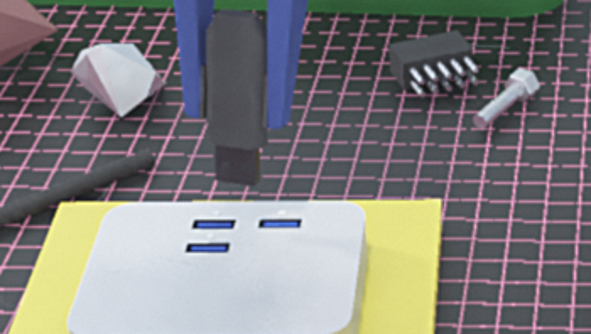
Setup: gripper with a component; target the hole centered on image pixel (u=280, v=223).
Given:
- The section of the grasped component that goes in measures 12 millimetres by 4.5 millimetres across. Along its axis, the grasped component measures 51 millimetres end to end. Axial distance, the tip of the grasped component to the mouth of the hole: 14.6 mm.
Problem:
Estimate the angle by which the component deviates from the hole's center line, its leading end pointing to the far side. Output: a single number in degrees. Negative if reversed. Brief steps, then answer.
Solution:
If it were straight, the component would be seen about 57° from end-on
It's seen about 68° from end-on
Its tail end leans 68 - 57 = 11° to the far side, so its leading end points to the near side
Answer: -11
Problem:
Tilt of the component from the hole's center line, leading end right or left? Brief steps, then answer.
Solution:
Leading end at (237, 181)
50 mm back along its center line: (237, 15)
If it were straight, that would be at (219, 29)
The difference has a component of 19.3 px right
At about 3.71 px/mm, that's 19.3 / 3.71 = 5.2 mm
Its tail end leans asin(5.2 / 50) = 6° that way, so its leading end points left
Answer: Left
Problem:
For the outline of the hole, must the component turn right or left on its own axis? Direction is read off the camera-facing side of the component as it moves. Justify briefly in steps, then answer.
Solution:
Across its leading end, its midline runs from (217, 178) to (257, 184)
Matched to the hole, that would run from (216, 180) to (258, 182)
So it's rolled about 15° left
Answer: Right
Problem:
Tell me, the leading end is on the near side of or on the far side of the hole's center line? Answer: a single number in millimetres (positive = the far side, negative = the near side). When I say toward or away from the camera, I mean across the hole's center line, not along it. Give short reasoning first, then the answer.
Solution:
Leading end at (237, 181), hole at (280, 223)
Gap along the axis ≈ 14.6 mm
Pushed straight in, it lands at (242, 222)
Its miss has a component of 5.1 px to the far side
Scale that way ≈ 1.93 px/mm
Offset = 5.1 / 1.93 = 2.6 mm
Answer: 2.6
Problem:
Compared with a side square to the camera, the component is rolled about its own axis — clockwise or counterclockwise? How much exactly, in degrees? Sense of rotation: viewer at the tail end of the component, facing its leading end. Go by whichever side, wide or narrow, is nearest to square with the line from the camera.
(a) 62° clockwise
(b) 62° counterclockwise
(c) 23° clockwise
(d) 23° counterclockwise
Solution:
c
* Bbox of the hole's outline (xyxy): [257, 218, 302, 229]
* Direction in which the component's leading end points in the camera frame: [-0.08, 0.93, 0.35]
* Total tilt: 12°
